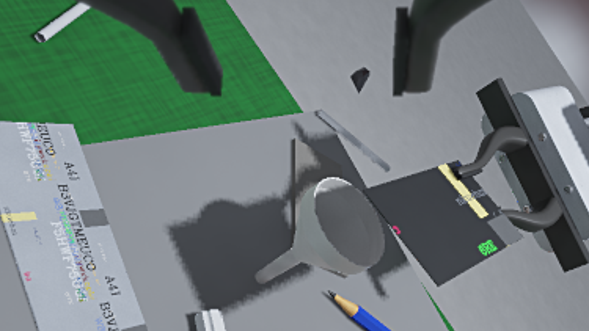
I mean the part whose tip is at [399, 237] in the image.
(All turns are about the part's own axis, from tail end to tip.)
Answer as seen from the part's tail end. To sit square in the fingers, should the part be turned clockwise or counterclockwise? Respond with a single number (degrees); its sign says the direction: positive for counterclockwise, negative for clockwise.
+15
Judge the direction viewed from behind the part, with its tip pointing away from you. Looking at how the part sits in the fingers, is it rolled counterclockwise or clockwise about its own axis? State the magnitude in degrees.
Clockwise, 15°
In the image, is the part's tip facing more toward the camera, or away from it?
Toward
